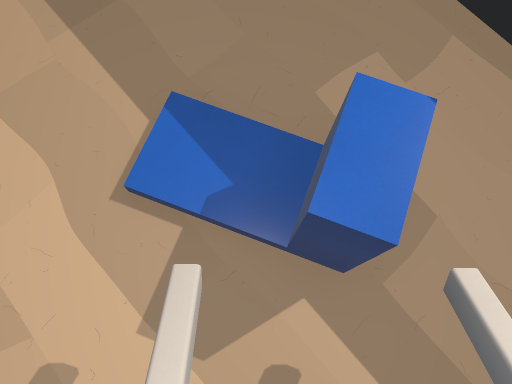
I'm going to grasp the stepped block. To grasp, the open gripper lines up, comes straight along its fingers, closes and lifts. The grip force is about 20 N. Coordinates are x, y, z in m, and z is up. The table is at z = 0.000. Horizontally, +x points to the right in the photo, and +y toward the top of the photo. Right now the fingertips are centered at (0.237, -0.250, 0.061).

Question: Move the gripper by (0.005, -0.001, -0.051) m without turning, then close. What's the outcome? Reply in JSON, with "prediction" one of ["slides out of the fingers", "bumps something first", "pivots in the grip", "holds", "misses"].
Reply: {"prediction": "misses"}
